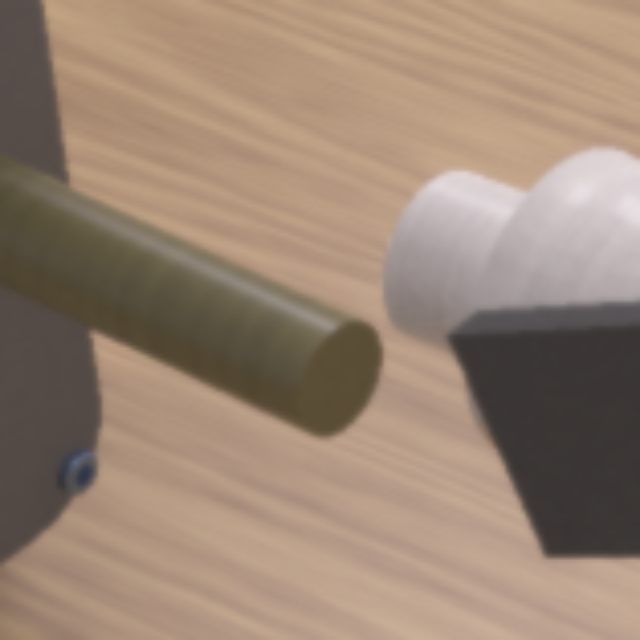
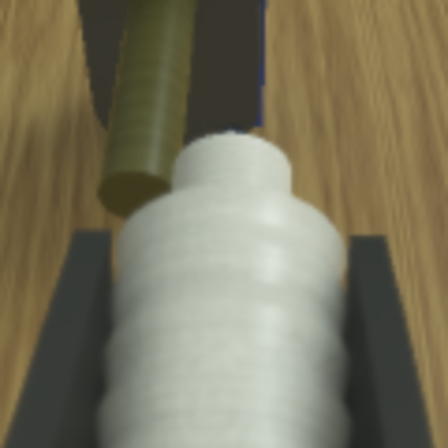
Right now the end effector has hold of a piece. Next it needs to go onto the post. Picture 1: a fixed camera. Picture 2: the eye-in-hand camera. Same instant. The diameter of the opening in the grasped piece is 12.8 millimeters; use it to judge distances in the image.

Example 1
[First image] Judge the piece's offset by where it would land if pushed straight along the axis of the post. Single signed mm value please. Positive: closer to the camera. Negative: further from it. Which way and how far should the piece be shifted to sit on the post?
5
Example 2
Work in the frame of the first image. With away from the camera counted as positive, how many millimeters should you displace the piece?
-5 mm
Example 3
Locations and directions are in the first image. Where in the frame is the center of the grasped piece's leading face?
[437, 254]
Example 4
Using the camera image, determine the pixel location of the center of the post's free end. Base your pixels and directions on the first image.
[340, 379]
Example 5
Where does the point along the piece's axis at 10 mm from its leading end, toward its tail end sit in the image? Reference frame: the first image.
[519, 285]
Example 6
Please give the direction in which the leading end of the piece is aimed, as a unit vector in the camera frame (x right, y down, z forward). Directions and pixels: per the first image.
[-0.81, -0.30, 0.50]
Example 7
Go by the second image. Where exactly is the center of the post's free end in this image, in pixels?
[137, 197]
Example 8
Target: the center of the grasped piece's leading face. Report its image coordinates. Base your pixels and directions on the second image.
[232, 173]
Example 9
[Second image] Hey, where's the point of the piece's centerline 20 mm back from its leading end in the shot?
[229, 288]
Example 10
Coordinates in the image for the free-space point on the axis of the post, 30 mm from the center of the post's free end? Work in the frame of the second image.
[113, 374]
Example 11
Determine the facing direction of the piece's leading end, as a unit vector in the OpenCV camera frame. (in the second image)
[0.12, -0.79, 0.60]
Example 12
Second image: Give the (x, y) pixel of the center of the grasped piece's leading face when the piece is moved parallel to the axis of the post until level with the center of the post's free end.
[232, 171]
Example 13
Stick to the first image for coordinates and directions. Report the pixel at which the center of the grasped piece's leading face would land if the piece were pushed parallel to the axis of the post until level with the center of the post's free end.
[433, 252]
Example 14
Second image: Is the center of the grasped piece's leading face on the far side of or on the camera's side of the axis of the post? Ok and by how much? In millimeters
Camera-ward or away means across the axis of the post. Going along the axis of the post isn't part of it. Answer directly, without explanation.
8 mm to the camera's side
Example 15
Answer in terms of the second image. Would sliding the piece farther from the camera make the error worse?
No
